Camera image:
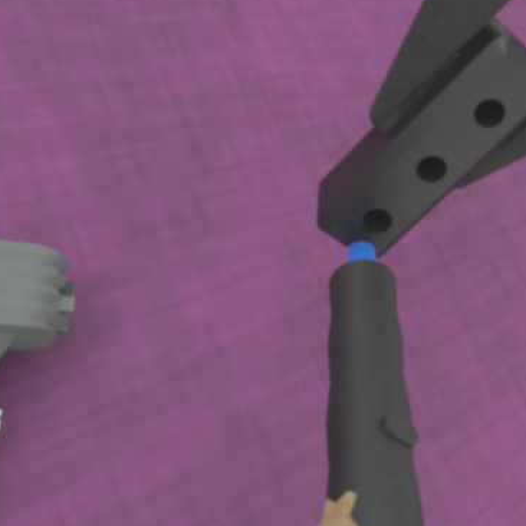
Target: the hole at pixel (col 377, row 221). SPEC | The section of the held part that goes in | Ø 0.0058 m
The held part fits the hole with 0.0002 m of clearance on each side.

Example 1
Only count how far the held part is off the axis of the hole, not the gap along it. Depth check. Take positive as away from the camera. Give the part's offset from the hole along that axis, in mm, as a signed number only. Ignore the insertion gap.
+5.7
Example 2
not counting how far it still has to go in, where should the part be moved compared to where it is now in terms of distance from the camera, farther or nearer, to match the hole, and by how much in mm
nearer, 5.7 mm
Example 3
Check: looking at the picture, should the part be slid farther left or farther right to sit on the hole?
Farther right
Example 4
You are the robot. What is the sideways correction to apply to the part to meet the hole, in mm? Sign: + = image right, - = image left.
+3.8 mm
